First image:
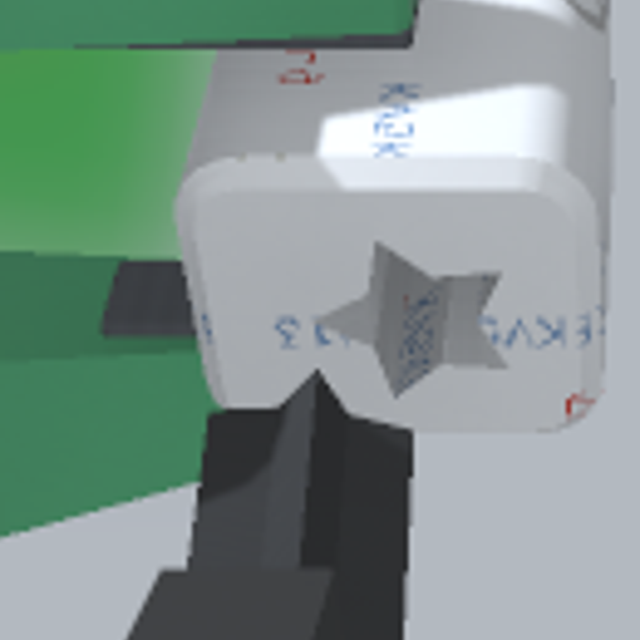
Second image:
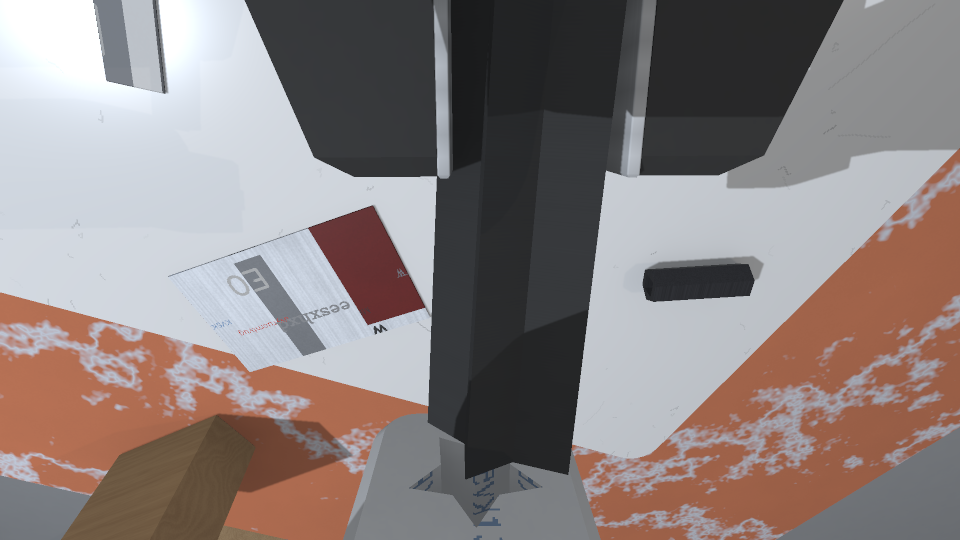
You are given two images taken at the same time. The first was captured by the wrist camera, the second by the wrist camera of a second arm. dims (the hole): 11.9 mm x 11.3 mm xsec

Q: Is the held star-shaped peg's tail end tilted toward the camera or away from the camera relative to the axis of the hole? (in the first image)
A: away

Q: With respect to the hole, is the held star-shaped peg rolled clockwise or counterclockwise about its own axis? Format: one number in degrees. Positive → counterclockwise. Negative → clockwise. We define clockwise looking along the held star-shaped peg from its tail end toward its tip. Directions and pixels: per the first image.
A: -28.7

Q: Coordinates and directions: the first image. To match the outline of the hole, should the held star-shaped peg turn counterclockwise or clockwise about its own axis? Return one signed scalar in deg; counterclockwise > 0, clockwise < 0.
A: +28.7

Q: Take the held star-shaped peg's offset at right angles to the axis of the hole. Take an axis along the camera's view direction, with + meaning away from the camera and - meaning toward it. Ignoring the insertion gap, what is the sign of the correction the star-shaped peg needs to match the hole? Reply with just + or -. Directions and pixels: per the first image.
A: -

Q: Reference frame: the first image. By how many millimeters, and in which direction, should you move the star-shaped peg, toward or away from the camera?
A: 3.2 mm toward the camera

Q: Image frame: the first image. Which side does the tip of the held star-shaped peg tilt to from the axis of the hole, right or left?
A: left

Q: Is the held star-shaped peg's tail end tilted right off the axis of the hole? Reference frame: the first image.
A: yes

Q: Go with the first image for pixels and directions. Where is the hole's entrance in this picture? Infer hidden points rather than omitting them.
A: [418, 321]

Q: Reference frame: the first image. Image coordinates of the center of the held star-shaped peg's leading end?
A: [310, 443]

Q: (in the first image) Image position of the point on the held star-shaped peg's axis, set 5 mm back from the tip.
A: [303, 509]

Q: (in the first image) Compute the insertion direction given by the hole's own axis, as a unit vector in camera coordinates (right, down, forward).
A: [0.00, -0.68, 0.73]

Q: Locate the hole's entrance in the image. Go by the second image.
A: [475, 472]

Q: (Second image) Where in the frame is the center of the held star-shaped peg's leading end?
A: [503, 434]

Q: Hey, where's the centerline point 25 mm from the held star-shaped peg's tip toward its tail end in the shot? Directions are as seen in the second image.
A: [531, 84]

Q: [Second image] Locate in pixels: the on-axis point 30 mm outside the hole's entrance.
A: [474, 134]

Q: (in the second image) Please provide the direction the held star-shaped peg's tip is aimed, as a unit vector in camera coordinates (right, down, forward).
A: [-0.06, 0.97, 0.24]

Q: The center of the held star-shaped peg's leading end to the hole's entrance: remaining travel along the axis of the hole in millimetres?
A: 8.2 mm

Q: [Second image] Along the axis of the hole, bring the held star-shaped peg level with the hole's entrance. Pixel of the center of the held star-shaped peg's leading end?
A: [501, 520]

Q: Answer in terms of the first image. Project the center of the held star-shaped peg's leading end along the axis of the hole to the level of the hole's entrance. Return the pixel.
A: [327, 348]

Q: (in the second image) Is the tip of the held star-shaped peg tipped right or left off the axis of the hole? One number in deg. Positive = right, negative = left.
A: -3.4

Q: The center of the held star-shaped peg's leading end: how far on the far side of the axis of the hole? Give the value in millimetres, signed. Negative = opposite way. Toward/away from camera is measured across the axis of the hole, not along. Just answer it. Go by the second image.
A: -5.4

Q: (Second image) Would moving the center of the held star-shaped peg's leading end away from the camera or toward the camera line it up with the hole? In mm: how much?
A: away, 5.4 mm
